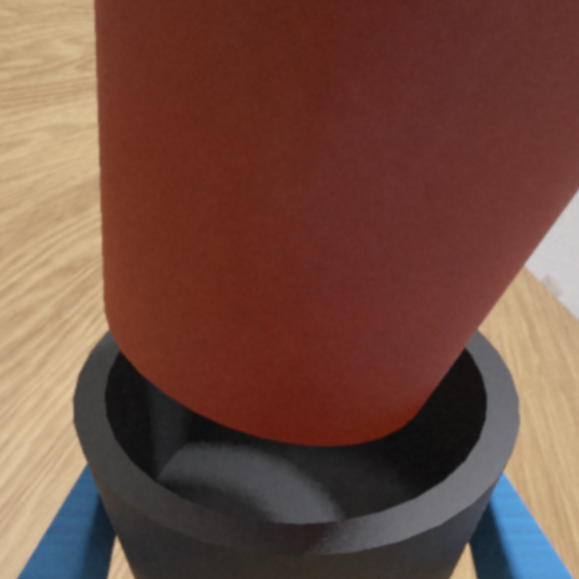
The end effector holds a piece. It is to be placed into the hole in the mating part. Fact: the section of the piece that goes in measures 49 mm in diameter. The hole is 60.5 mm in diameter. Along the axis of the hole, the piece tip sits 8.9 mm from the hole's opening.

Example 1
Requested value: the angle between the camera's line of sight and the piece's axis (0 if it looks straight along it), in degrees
59.0

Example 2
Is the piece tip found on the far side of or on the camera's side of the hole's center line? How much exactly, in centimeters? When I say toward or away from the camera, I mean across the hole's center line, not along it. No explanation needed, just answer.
0.01 cm to the camera's side

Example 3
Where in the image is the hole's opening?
(295, 373)

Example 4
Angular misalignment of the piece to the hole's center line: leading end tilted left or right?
left

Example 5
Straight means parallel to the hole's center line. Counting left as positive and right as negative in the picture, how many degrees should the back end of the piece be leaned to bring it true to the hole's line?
15.7°

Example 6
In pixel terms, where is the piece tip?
(276, 325)

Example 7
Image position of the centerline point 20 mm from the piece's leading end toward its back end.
(321, 183)

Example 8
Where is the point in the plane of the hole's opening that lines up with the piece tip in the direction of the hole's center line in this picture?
(276, 373)

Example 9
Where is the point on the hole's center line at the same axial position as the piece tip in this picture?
(296, 325)

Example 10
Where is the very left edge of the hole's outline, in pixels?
(109, 371)

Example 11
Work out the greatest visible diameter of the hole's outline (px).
381

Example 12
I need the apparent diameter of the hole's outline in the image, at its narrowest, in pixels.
243

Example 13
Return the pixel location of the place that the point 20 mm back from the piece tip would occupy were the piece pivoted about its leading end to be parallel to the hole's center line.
(276, 176)

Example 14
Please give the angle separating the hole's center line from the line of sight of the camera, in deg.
52.7
